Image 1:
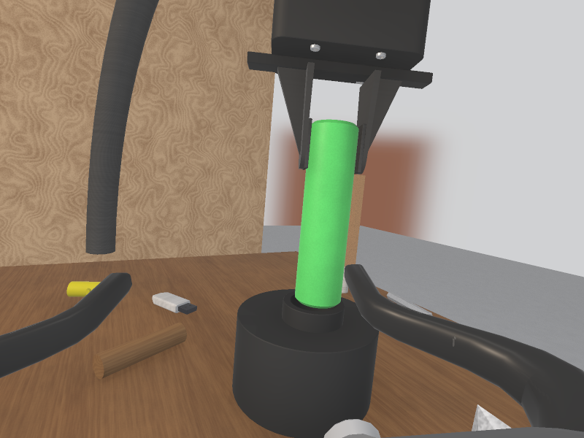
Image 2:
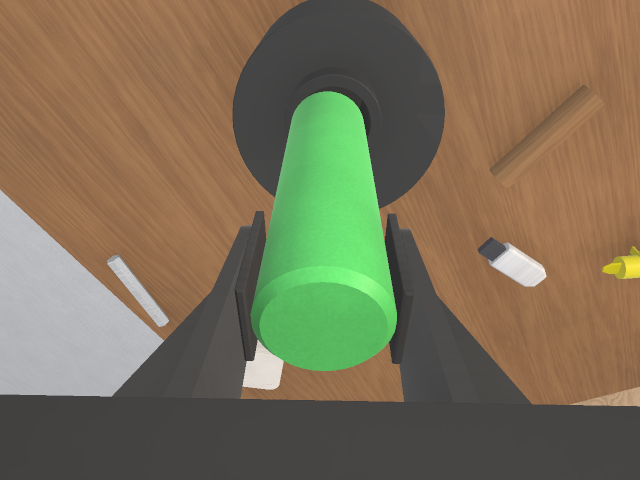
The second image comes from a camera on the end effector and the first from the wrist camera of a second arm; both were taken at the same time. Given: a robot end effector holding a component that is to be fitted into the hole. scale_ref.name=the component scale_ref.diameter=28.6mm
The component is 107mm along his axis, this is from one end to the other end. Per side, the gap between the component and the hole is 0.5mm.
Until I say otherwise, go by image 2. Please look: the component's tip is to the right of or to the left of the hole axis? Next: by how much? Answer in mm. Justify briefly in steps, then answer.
Tip at (327, 126), hole at (333, 125)
Gap along the axis ≈ 0.5 mm
Pushed straight in, it lands at (327, 126)
Its miss has a component of 5.6 px to the left
Scale that way ≈ 2.54 px/mm
Offset = 5.6 / 2.54 = 2.2 mm
=> Left, 2.2 mm

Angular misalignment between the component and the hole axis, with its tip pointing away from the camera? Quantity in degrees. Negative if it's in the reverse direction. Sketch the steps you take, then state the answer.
If it were straight, the component would be seen about 20° from end-on
It's seen about 21° from end-on
Its tail end leans 21 - 20 = 1° further from the camera, so its tip points nearer to the camera
=> -1
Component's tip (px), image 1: (317, 300)
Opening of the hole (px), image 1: (313, 301)
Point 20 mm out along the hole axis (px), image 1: (316, 269)
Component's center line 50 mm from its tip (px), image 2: (326, 188)
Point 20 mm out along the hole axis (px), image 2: (333, 145)
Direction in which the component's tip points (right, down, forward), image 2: [0.01, -0.59, 0.81]
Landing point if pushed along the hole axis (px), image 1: (317, 301)

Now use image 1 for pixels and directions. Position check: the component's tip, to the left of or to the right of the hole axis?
Right
